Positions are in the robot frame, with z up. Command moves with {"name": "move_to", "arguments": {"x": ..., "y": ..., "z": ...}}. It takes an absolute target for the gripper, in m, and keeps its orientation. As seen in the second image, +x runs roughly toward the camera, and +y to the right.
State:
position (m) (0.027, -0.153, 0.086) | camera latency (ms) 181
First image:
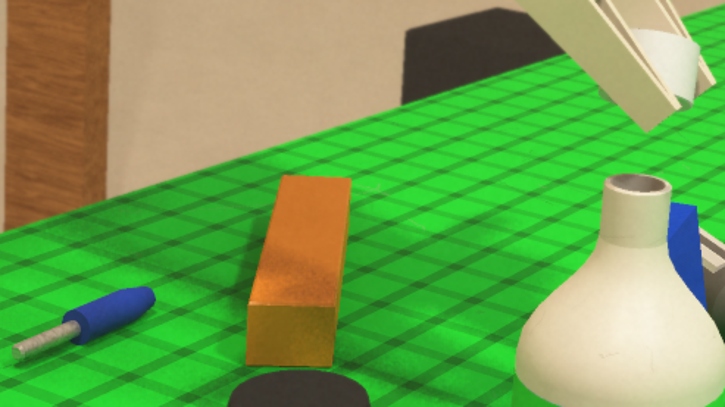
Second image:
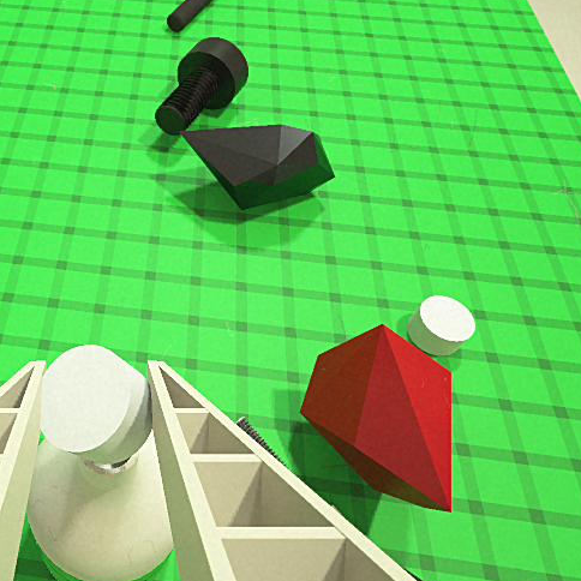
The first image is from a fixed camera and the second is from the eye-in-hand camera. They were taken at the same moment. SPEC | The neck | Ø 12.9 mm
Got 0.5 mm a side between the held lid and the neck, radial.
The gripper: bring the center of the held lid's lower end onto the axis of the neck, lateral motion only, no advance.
{"name": "move_to", "arguments": {"x": 0.027, "y": -0.153, "z": 0.086}}
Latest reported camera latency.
181 ms
